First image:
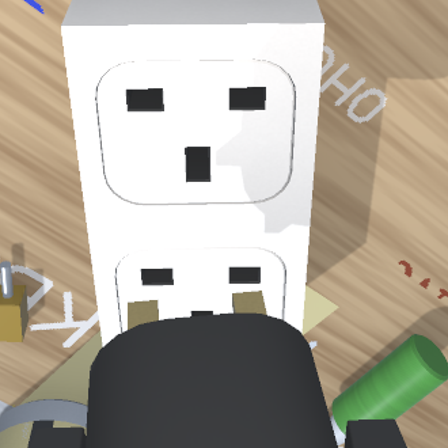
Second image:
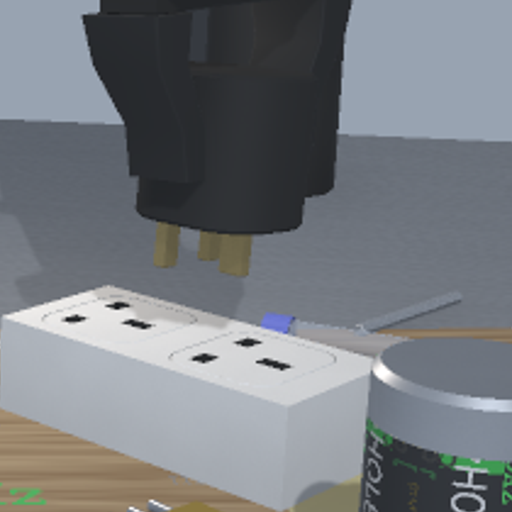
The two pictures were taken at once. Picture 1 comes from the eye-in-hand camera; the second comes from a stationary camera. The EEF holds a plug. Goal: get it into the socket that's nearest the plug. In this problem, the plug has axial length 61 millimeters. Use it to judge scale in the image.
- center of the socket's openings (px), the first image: [201, 303]
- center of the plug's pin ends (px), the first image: [196, 333]
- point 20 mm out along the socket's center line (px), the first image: [201, 365]
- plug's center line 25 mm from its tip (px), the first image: [207, 433]
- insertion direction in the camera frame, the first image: [-0.03, -0.52, 0.85]
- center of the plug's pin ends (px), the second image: [212, 269]
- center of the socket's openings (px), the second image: [252, 357]
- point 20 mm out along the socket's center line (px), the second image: [256, 293]
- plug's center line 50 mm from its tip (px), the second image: [229, 104]
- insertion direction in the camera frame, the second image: [0.00, 0.97, 0.25]
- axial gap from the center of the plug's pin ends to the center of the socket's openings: 24.4 mm
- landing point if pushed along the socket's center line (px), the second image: [208, 345]
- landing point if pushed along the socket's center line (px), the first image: [197, 257]
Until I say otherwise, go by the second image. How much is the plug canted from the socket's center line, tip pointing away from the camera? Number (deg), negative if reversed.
-5
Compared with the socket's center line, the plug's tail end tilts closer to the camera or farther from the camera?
farther
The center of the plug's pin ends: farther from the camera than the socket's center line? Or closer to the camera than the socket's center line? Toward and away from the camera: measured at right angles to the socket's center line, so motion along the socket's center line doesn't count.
farther
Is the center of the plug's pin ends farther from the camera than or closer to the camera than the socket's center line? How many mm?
farther, 8.3 mm
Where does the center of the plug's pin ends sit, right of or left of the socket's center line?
left
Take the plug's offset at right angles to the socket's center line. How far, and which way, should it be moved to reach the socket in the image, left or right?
13.3 mm right
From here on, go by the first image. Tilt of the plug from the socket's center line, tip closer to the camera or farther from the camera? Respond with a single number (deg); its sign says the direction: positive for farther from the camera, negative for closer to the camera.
1
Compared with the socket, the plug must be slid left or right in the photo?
Right
